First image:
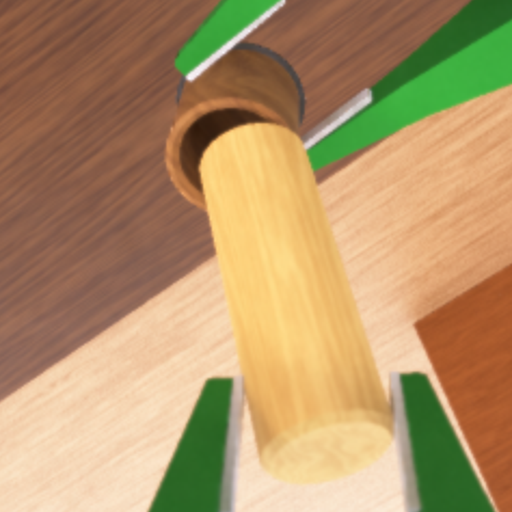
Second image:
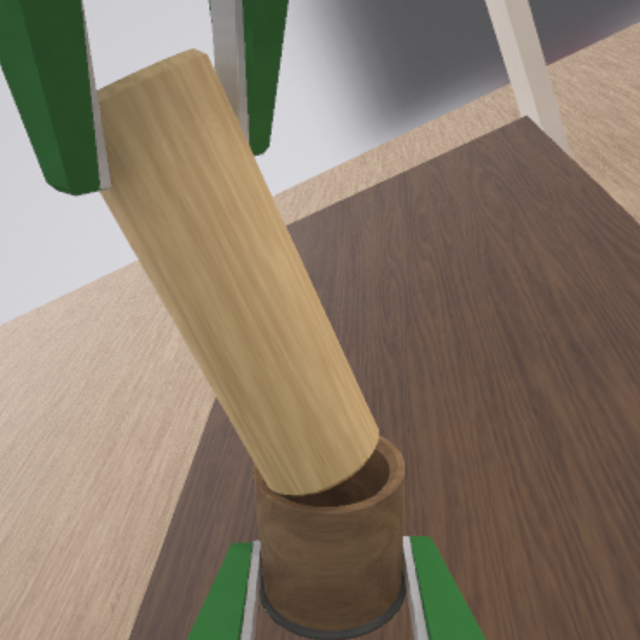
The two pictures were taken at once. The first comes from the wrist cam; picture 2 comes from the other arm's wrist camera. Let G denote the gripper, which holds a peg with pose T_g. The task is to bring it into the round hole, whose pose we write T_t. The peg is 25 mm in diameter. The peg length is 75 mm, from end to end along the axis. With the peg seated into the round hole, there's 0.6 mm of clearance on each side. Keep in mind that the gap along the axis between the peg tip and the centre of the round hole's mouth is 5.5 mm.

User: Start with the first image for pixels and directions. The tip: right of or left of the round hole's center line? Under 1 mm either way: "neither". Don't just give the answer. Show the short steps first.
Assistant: Tip at (252, 159), round hole at (232, 160)
Gap along the axis ≈ 5.5 mm
Pushed straight in, it lands at (253, 148)
Its miss has a component of 19.2 px right
Scale that way ≈ 4.17 px/mm
Offset = 19.2 / 4.17 = 4.6 mm
Answer: Right

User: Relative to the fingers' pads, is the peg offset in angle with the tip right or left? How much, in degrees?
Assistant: Left, 12 degrees

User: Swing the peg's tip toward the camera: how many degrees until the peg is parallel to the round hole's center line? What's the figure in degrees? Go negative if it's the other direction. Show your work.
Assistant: Tip at (252, 159)
50 mm back along its center line: (299, 335)
If it were straight, that would be at (238, 285)
The difference has a component of 54.2 px away from the camera
At about 4.22 px/mm, that's 54.2 / 4.22 = 12.8 mm
Its tail end leans asin(12.8 / 50) = 15° that way, so its tip points toward the camera
Answer: -15

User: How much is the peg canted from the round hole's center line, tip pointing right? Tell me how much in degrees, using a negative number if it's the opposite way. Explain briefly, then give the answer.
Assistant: Tip at (252, 159)
50 mm back along its center line: (299, 335)
If it were straight, that would be at (238, 285)
The difference has a component of 69.0 px right
At about 5.27 px/mm, that's 69.0 / 5.27 = 13.1 mm
Its tail end leans asin(13.1 / 50) = 15° that way, so its tip points left
Answer: -15

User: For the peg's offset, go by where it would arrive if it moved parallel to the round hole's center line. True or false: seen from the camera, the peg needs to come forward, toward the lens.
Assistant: False

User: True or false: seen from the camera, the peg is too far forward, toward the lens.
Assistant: True

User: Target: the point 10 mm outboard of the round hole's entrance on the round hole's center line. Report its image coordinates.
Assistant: (229, 180)

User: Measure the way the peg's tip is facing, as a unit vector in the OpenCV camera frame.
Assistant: [-0.23, -0.72, 0.66]

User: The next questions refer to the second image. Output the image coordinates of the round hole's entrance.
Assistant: (329, 463)

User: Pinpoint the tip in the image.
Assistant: (323, 458)

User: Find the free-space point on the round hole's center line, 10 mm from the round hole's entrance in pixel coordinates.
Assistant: (327, 424)

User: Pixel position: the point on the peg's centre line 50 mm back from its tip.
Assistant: (207, 231)

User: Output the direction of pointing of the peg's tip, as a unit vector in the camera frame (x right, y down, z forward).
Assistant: [0.38, 0.81, 0.44]

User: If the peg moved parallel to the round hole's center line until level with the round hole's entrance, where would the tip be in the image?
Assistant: (324, 480)
